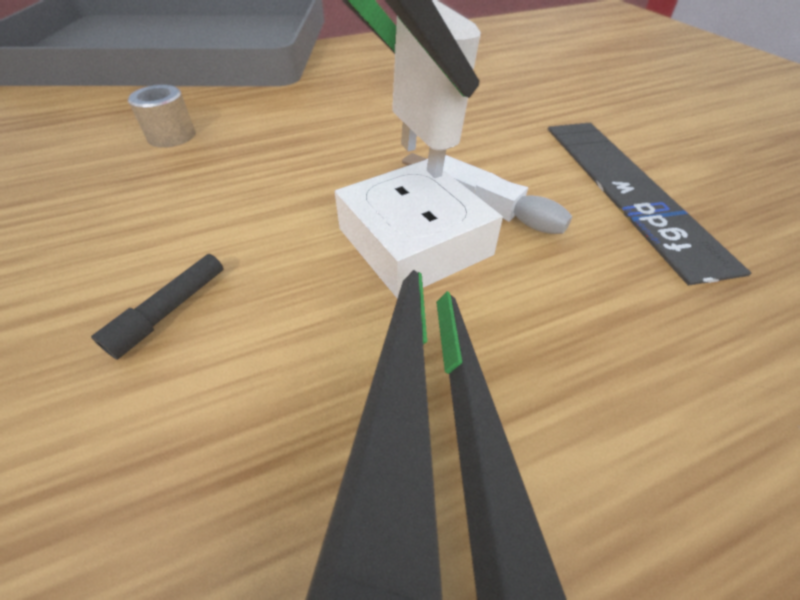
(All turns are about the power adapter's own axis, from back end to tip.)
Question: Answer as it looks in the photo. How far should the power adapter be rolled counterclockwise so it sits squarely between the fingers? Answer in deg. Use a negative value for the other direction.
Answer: +2
